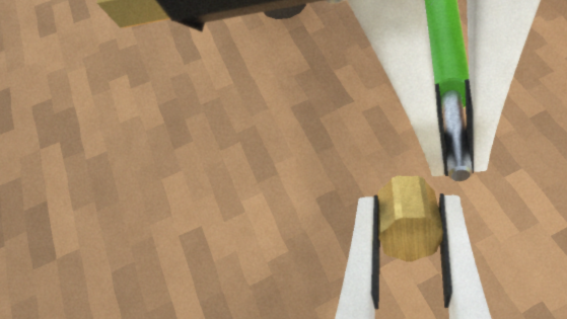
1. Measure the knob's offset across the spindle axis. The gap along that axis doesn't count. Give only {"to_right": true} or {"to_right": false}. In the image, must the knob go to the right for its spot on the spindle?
{"to_right": true}
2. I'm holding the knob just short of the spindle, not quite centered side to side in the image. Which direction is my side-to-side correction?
Rightward.
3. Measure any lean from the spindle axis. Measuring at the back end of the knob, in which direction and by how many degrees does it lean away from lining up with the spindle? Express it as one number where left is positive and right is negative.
-5°
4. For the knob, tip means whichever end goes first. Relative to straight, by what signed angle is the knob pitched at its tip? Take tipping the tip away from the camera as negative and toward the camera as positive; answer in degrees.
-14°
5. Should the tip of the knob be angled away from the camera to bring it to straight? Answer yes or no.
no
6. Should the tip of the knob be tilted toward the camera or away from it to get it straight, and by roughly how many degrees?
Toward the camera, 14°
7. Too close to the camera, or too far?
Too far.
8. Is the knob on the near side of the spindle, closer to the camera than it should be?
No
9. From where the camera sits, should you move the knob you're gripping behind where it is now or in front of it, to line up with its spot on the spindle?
In front
